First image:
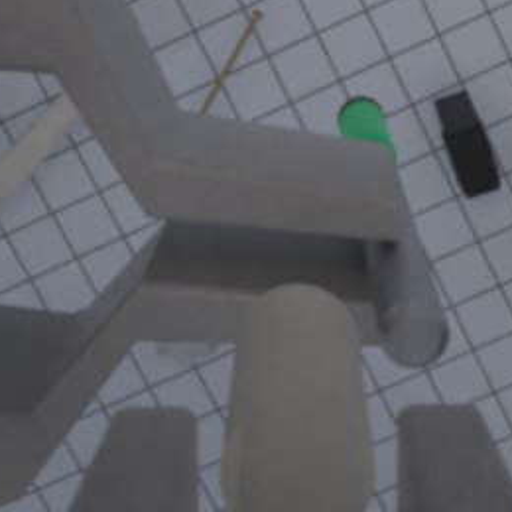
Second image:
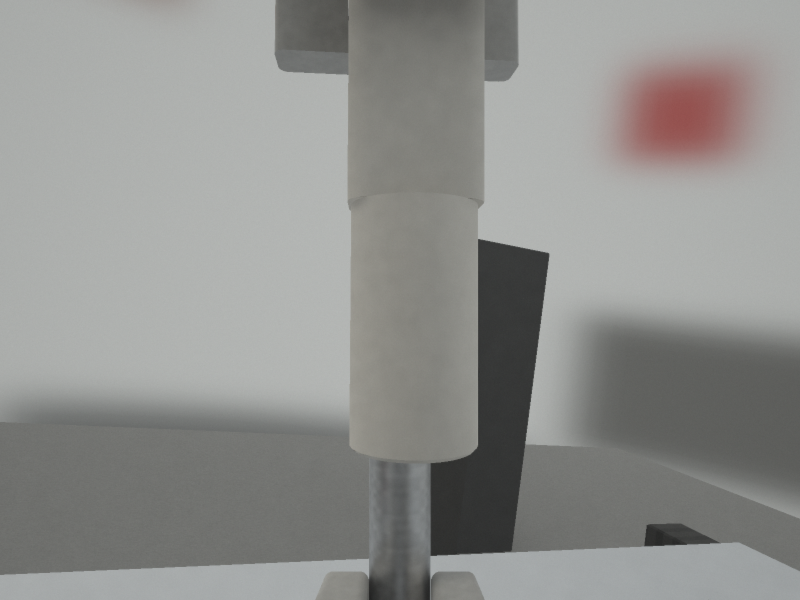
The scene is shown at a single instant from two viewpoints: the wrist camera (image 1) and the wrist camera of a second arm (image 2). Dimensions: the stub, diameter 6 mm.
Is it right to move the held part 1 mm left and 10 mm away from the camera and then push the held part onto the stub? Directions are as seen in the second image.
Yes. It's already straight, so go ahead.
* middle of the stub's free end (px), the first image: [415, 338]
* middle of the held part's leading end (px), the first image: [297, 342]
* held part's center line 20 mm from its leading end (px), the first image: [297, 481]
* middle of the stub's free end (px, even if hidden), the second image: [399, 423]
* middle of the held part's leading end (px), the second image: [413, 446]
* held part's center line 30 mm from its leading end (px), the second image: [415, 74]
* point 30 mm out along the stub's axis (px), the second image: [399, 118]
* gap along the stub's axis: 0 mm
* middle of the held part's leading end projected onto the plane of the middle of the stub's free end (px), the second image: [413, 449]
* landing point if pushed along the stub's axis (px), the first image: [297, 341]
